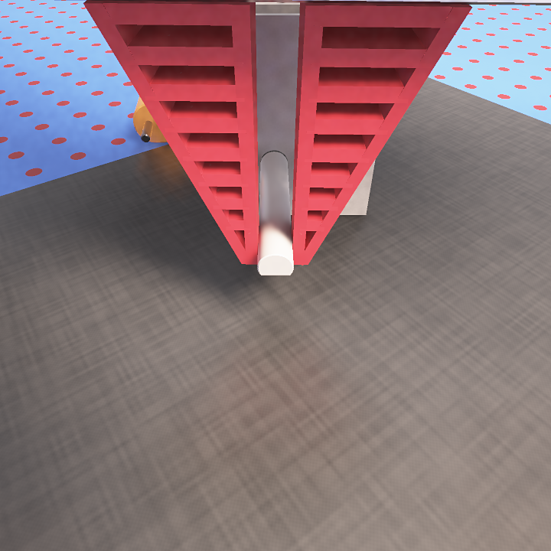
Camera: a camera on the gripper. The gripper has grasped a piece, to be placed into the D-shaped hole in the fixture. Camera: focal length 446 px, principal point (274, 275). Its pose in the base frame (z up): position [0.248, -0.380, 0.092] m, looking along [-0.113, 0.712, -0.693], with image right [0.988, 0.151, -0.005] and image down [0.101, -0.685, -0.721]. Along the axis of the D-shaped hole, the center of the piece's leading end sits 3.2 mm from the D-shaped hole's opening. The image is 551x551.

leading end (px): (274, 163)
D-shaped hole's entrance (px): (274, 162)
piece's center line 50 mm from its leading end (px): (275, 247)
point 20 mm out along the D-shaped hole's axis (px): (273, 191)
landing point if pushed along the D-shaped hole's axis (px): (274, 159)
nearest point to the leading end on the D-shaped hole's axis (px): (274, 167)
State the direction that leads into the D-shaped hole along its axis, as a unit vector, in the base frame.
[-0.14, 0.99, 0.00]
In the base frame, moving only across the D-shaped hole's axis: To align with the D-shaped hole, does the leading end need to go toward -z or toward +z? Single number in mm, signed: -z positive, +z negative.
1.5
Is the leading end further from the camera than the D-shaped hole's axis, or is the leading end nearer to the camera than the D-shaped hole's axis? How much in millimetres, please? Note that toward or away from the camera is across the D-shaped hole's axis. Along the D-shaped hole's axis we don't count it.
nearer, 1.5 mm
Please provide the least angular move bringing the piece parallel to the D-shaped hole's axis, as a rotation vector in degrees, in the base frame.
[1, 0, -1]
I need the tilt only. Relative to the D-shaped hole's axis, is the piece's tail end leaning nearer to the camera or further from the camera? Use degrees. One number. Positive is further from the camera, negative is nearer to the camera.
-1
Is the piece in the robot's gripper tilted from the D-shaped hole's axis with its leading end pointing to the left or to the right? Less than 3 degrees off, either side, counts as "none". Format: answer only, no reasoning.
none
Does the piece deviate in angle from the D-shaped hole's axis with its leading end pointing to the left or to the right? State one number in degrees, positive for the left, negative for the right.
1
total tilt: 1 degree
